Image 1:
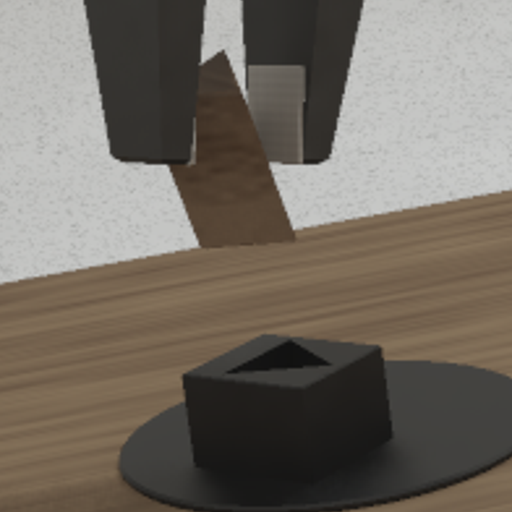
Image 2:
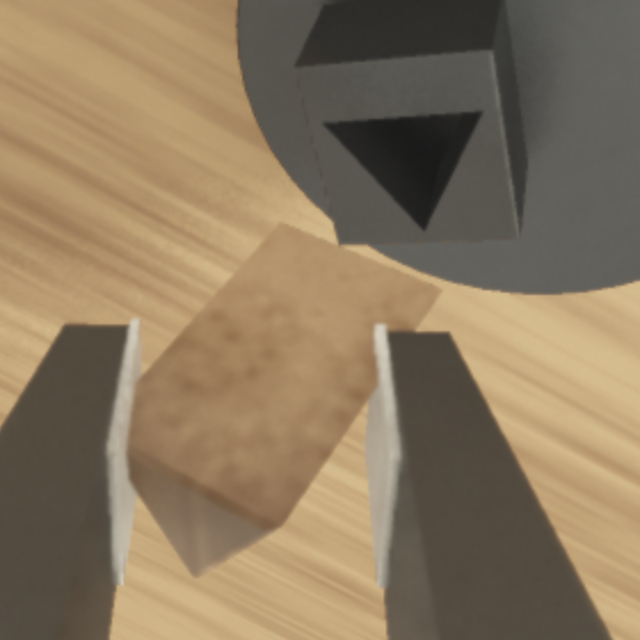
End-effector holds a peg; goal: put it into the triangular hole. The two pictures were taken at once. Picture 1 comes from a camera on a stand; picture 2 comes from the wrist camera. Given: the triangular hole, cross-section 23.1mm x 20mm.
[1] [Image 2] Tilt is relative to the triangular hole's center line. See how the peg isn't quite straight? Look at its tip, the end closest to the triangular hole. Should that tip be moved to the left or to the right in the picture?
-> Left
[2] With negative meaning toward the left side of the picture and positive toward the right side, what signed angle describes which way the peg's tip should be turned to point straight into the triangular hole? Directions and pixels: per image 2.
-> -17°
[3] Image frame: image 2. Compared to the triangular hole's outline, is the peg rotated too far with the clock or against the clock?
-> with
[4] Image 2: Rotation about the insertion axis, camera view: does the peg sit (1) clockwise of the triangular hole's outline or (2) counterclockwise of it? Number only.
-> 1
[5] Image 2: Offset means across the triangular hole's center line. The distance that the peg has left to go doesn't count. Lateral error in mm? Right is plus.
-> -1.6 mm
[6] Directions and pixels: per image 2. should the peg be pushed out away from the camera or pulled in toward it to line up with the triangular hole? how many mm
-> pulled in toward the camera, 0.9 mm
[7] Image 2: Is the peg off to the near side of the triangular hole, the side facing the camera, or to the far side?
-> far
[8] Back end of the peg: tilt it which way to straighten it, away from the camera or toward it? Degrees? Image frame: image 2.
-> Toward the camera, 8°
